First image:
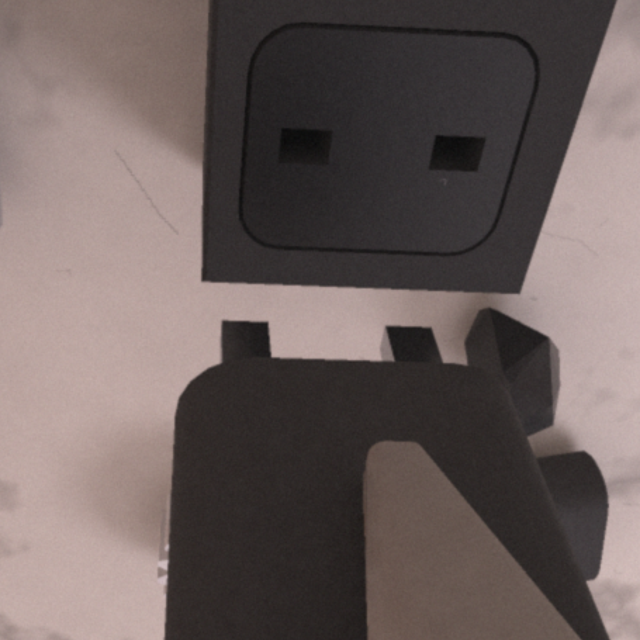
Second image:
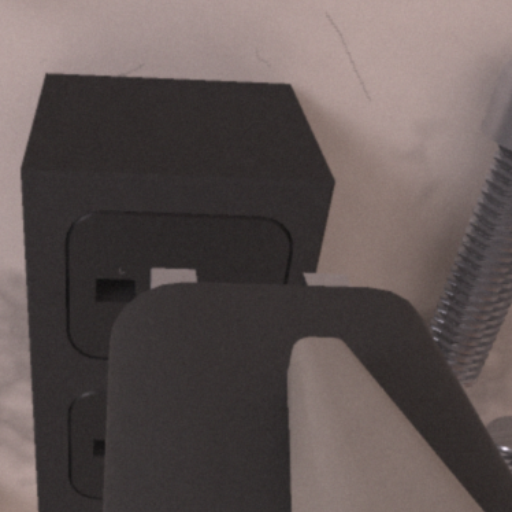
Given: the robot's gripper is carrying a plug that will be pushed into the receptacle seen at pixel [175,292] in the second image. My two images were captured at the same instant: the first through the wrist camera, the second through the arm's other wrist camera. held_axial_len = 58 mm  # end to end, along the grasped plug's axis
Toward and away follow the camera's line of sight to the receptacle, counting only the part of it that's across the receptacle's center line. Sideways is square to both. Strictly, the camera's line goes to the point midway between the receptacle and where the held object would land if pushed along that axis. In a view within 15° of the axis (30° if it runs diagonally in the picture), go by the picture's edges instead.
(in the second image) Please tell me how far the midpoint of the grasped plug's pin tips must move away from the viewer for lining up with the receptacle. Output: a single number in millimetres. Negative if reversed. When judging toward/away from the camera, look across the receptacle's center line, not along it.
14.9

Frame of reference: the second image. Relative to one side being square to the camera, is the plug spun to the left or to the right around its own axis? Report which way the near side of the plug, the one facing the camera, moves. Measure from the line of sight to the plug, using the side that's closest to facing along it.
right

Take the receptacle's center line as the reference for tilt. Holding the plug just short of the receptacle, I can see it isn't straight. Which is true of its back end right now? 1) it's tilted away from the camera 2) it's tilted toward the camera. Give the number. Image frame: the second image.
2

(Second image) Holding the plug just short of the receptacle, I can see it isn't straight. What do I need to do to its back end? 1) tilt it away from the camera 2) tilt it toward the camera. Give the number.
1
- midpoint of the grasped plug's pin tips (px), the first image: (324, 333)
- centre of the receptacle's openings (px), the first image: (381, 150)
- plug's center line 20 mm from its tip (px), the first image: (341, 432)
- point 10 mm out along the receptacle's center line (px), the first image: (393, 177)
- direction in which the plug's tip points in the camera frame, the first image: [0.00, -0.70, 0.71]
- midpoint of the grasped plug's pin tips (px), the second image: (247, 281)
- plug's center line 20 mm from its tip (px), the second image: (266, 359)
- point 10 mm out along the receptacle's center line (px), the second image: (178, 325)
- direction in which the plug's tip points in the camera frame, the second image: [-0.01, -0.56, 0.83]
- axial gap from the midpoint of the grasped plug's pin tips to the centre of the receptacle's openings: 22.4 mm
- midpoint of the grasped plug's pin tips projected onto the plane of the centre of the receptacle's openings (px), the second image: (232, 210)
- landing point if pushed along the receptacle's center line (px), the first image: (308, 256)

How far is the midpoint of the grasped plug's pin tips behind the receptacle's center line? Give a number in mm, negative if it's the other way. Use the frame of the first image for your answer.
12.1

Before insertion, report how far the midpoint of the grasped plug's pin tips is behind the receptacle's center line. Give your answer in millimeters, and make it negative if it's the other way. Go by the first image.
12.1

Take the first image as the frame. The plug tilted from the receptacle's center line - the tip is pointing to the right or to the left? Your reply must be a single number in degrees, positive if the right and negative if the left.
1
